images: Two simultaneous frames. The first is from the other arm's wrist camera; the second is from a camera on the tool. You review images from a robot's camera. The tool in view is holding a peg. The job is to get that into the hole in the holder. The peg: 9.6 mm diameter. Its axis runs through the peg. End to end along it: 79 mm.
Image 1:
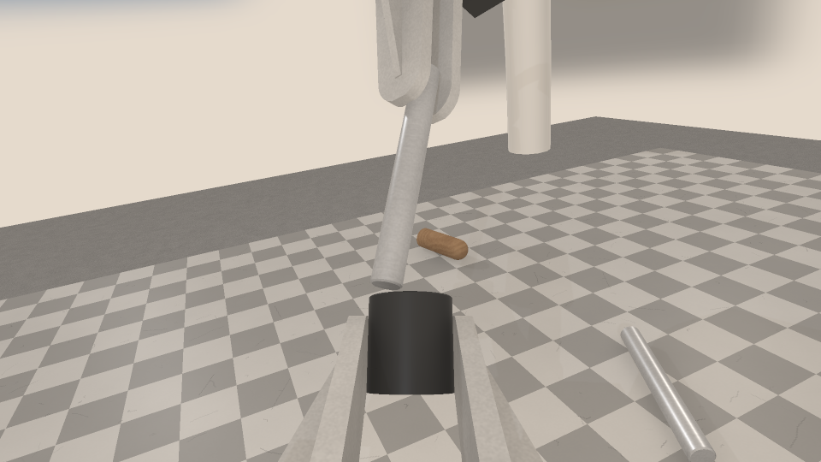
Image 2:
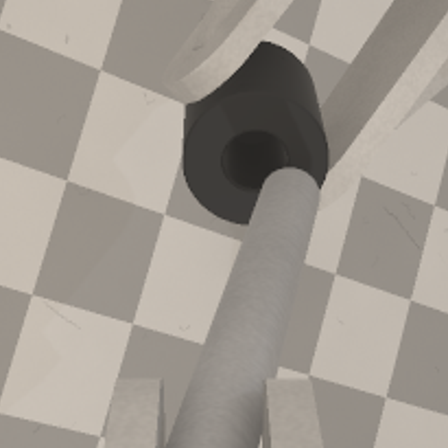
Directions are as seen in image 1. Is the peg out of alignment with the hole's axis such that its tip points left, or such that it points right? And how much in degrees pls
9° left

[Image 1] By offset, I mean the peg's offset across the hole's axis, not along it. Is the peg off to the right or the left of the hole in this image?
The left

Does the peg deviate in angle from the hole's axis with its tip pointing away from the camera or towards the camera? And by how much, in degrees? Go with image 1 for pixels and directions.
5° towards

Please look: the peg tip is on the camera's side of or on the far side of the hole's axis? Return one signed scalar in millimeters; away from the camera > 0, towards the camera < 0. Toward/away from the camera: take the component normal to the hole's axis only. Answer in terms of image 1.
-1
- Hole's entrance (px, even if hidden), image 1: (410,297)
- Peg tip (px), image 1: (386,285)
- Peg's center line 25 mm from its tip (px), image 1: (400,208)
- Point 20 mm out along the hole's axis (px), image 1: (410,231)
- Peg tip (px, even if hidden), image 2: (291,194)
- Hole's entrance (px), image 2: (255,161)
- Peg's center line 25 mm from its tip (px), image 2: (270,261)
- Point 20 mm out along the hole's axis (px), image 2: (260,217)
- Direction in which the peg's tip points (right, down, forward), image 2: [0.19, -0.34, 0.92]
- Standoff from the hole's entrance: 3 mm
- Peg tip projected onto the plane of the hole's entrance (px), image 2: (289,185)
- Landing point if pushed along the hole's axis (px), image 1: (385,296)
